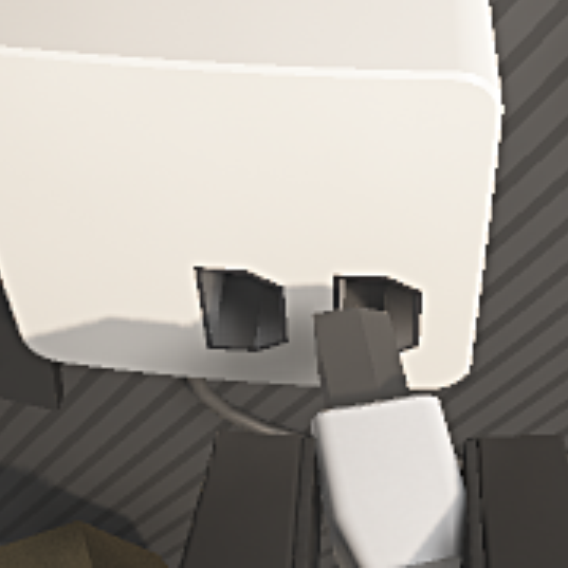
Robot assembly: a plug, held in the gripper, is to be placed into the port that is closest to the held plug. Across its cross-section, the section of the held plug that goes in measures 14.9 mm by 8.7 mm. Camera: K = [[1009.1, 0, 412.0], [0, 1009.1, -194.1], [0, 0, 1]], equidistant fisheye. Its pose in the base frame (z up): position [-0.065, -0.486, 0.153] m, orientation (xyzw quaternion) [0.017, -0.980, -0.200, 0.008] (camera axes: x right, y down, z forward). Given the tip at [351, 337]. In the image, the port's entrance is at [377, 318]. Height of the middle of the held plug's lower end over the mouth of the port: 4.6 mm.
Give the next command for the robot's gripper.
Tilt the plug's rear end 13 degrees to the left and 7 degrees nearer to the camera, pivoting on its tip. Move the plug 3.0 mm to the right and 2.0 mm further from the camera. Then guide it straight in.
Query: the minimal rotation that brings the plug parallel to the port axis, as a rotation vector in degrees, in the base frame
[7, 13, 0]
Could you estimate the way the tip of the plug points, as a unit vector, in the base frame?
[0.22, -0.12, -0.97]
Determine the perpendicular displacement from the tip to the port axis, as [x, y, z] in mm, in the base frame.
[-3.0, 2.0, 0.0]
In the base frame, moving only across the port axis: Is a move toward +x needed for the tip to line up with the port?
no
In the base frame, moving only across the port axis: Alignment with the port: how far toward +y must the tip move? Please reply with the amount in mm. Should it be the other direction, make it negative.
+2.0
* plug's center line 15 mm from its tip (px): [377, 447]
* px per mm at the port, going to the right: 8.1
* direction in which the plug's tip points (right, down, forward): [-0.22, -0.50, 0.84]
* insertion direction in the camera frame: [-0.01, -0.39, 0.92]
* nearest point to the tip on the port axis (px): [376, 348]
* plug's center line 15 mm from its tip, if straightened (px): [347, 442]
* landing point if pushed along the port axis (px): [352, 308]
